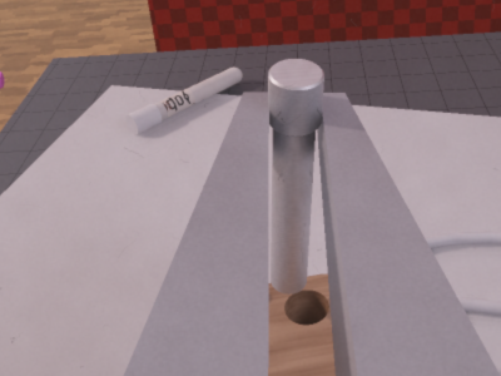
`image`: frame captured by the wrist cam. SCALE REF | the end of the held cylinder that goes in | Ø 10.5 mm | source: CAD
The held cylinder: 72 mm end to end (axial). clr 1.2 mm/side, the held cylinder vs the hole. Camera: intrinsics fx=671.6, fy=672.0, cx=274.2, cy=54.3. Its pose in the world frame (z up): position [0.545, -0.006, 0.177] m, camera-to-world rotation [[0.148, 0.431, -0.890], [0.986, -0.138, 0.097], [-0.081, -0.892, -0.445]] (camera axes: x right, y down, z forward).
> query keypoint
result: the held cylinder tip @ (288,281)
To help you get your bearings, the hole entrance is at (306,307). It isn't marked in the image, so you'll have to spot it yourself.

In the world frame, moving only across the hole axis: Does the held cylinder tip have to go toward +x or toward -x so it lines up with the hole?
+x
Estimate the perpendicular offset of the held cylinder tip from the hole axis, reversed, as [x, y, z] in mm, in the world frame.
[2.9, 4.3, 0.0]
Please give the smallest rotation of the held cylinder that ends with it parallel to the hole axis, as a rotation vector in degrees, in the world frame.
[5, -6, 0]
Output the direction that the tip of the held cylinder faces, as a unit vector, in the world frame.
[-0.11, -0.08, -0.99]
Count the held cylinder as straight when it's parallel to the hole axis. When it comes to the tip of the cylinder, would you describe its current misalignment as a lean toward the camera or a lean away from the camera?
Away
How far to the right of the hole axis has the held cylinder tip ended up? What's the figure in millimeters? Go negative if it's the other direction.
-5
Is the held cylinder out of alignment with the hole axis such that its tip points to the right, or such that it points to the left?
left
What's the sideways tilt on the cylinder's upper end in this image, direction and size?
Right, 5.3°
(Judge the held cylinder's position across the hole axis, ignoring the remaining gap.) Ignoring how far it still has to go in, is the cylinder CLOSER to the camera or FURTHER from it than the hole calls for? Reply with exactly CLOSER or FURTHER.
FURTHER
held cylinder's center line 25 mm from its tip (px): (290,219)
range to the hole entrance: 20.8 cm
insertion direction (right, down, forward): [0.08, 0.89, 0.45]
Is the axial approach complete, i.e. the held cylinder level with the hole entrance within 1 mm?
no
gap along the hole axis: 8 mm
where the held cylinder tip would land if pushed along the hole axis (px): (290,301)
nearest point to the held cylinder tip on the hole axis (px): (305,286)
